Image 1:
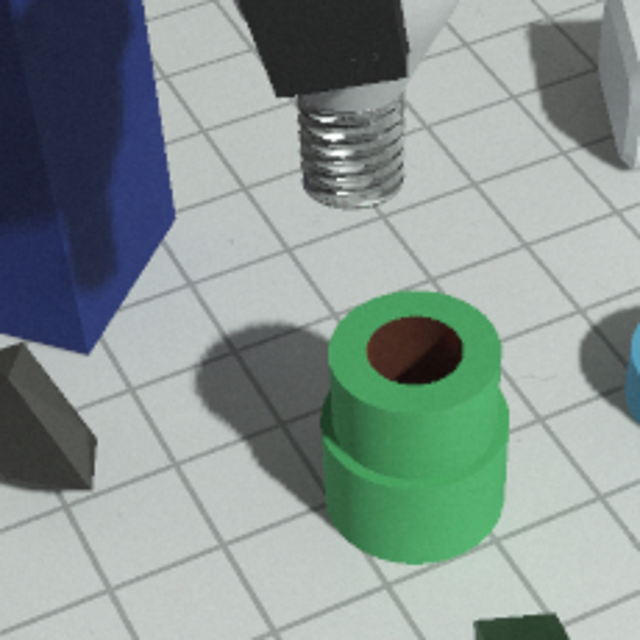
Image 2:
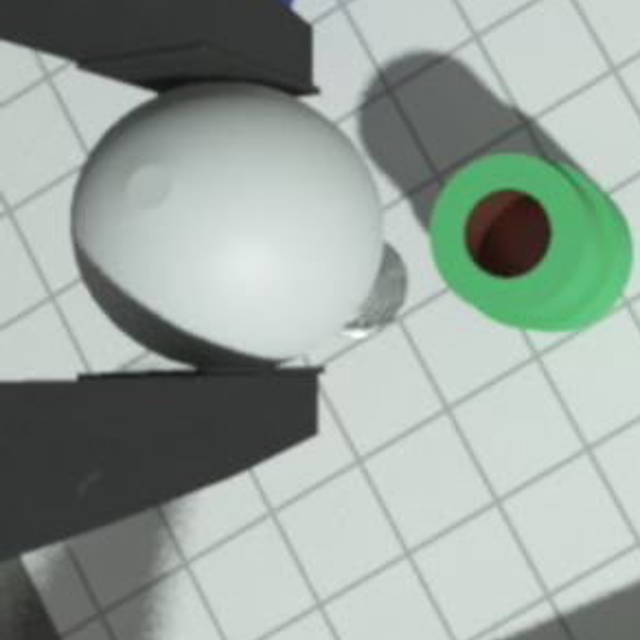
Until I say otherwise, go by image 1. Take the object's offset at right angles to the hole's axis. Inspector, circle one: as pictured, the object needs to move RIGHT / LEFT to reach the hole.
Right
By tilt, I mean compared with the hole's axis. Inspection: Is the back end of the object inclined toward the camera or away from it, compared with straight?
The back end is inclined 7.2° away from the camera.
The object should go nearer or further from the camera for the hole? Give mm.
Further, 12 mm.
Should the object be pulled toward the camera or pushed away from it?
pushed
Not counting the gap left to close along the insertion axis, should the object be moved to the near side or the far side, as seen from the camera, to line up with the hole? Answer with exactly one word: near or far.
far
